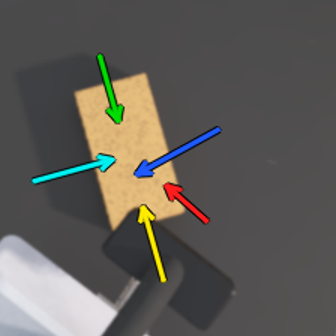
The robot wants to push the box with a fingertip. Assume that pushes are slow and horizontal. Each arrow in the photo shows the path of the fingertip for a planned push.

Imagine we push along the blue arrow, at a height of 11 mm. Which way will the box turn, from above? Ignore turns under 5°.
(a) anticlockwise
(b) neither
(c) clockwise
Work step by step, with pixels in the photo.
The push goes from (218, 129) to (137, 173).
In the photo, it goes mostly left.
The center of mass is at (128, 153).
The push's line passes below the center of mass.
Pushing left, below the center of mass, turns it clockwise.
Answer: c
